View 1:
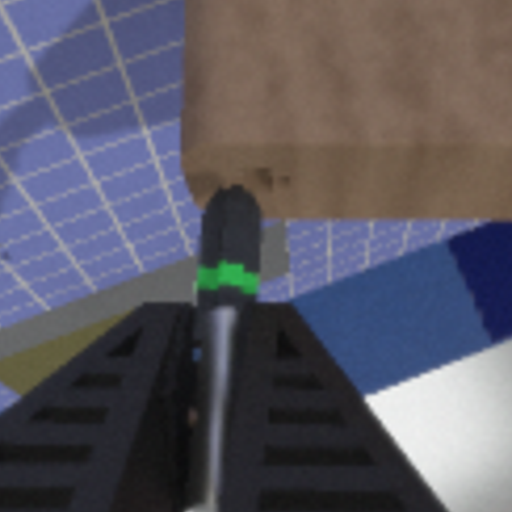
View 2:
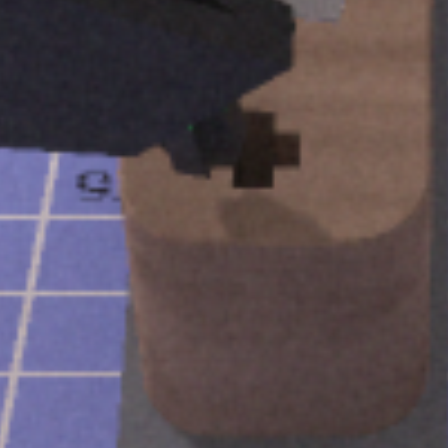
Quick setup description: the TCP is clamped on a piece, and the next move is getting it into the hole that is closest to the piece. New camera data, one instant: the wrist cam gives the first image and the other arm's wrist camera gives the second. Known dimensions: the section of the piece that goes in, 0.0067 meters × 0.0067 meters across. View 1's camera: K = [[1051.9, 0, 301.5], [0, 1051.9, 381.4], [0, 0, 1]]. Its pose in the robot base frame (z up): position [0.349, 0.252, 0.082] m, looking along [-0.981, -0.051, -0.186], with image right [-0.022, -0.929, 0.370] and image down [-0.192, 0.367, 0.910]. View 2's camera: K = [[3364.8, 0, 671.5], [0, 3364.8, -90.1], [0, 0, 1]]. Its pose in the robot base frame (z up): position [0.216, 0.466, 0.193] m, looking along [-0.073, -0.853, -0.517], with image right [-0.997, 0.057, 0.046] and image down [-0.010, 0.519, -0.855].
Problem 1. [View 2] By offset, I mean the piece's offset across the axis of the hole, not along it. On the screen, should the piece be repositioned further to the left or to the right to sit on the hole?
It should be repositioned further to the right.

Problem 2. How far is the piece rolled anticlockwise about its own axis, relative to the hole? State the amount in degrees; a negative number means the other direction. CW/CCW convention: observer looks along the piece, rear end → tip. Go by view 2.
-13

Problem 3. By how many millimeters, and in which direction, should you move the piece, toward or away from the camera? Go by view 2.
2.1 mm away from the camera

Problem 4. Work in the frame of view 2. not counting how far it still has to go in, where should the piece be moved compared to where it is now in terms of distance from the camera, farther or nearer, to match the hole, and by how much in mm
farther, 2.1 mm

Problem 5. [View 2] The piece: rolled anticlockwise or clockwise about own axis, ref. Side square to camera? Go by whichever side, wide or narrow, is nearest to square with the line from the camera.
clockwise

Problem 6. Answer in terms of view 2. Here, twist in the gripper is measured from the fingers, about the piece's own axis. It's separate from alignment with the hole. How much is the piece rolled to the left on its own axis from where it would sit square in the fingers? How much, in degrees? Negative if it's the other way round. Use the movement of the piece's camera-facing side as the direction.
13
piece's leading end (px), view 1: (234, 192)
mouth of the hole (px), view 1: (257, 180)
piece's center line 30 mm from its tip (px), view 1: (214, 443)
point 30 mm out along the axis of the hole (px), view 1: (252, 427)
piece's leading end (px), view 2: (206, 156)
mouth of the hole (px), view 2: (254, 149)
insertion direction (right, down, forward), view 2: [-0.06, 0.59, 0.80]
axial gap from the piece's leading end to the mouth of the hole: 2.8 mm
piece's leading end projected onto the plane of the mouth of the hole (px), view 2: (208, 175)
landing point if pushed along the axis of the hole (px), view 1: (235, 169)

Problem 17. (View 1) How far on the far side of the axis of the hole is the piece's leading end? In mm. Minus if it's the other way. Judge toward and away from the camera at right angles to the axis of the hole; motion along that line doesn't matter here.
-3.3

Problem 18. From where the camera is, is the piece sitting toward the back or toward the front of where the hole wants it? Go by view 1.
front

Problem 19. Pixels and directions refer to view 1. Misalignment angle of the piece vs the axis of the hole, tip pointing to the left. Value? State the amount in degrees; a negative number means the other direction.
-3
